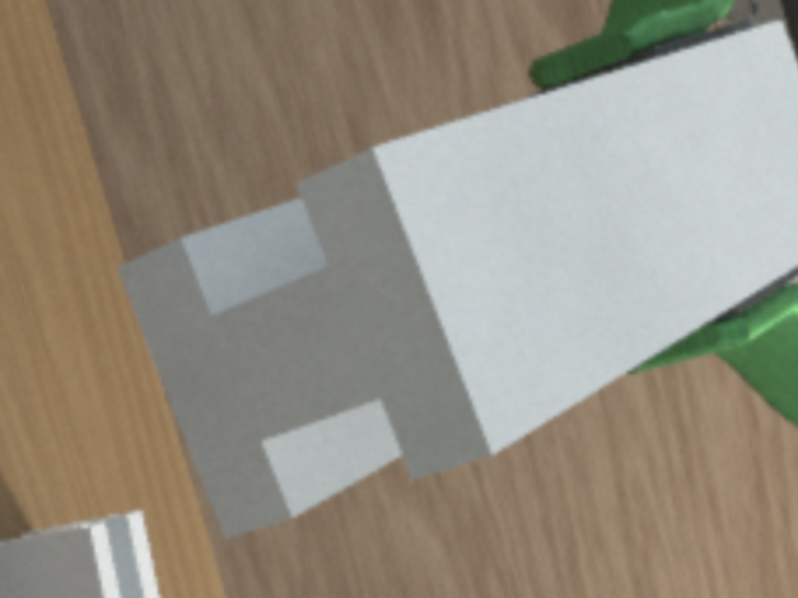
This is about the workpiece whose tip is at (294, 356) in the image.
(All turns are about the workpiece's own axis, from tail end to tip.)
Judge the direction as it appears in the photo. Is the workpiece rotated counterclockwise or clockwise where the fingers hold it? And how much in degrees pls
Counterclockwise, 4°
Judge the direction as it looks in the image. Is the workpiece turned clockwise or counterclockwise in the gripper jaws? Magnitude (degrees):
Counterclockwise, 4°
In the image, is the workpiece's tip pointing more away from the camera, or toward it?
Toward
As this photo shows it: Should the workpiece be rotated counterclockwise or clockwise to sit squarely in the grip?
Clockwise
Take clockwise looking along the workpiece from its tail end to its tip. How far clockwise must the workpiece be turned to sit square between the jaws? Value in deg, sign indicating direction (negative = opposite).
-4
